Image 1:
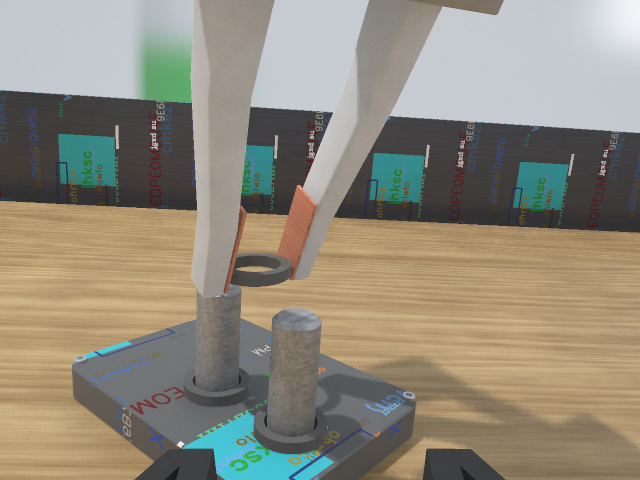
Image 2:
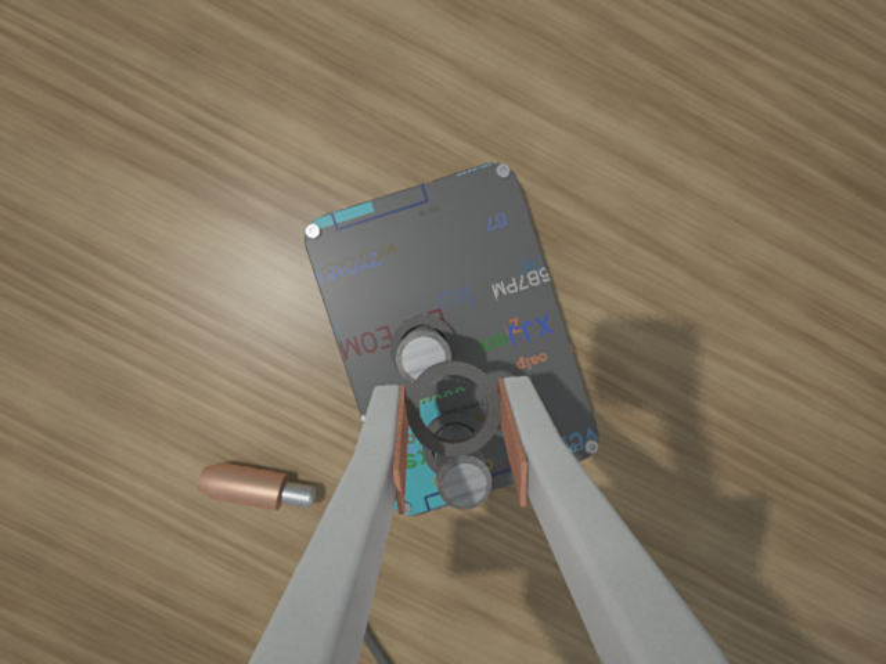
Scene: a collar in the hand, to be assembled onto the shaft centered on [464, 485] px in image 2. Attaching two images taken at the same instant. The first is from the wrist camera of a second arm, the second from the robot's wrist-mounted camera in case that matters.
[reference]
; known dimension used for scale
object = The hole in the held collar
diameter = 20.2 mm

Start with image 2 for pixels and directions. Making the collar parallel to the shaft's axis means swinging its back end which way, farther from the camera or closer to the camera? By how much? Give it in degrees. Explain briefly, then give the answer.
Leading end at (453, 406)
10 mm back along its center line: (454, 413)
If it were straight, that would be at (455, 413)
The difference has a component of 0.3 px closer to the camera
At about 3.56 px/mm, that's 0.3 / 3.56 = 0.1 mm
Its back end leans asin(0.1 / 10) = 1° that way, so its leading end points farther from the camera
Final answer: 1° farther

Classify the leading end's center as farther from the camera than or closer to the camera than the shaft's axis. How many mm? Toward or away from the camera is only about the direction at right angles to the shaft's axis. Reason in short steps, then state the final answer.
Image 2: leading end at (453, 406), shaft at (464, 485)
Image 1: leading end at (254, 274), shaft at (297, 315)
Let g be the gap along the axis, d the offset away from image 2's camera, and s the offset to the right in image 2
s ≈ 2.8 mm
In image 2 it looks -22.5 mm out along the axis: 0.36 g + 0.93 d - 0.02 s = -22.5
In image 1 it looks 14.7 mm out along the axis: 0.92 g - 0.27 d + 0.28 s = 14.7
Solving: g = 7.2 mm, d = -26.9 mm
Final answer: 26.9 mm closer
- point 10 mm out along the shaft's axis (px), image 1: (298, 288)
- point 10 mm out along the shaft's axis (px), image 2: (467, 497)
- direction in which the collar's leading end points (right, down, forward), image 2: [0.01, -0.01, 1.00]
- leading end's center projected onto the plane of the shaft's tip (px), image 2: (451, 401)
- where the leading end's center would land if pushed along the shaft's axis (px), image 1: (254, 292)

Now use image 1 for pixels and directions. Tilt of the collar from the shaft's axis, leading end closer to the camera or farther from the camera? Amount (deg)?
1° farther
